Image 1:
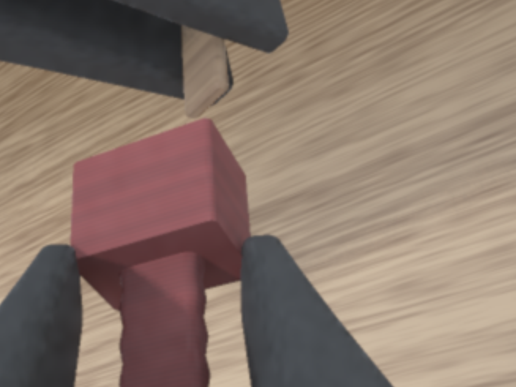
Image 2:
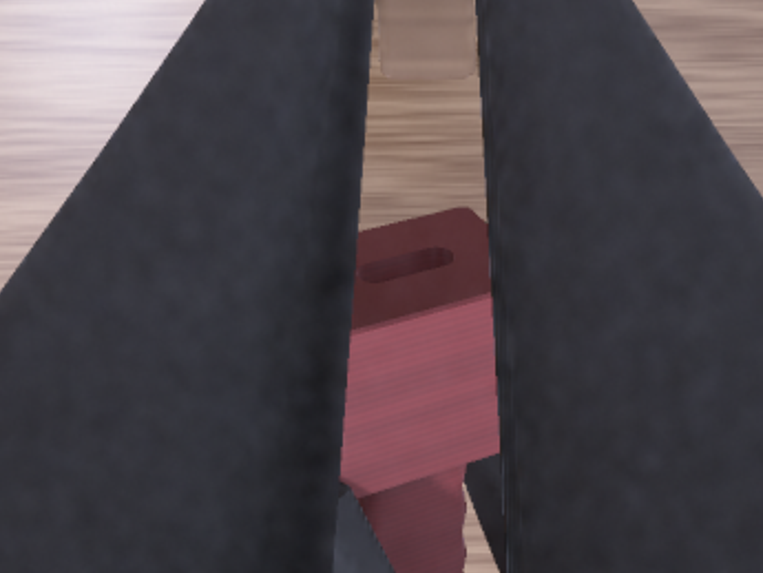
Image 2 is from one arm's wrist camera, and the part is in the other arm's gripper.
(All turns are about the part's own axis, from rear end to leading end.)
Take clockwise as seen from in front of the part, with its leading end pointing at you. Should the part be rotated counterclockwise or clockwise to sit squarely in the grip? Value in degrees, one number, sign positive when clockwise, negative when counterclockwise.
-23
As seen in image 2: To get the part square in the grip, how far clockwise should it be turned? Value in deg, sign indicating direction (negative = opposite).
-23
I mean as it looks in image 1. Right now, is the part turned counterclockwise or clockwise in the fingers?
Counterclockwise
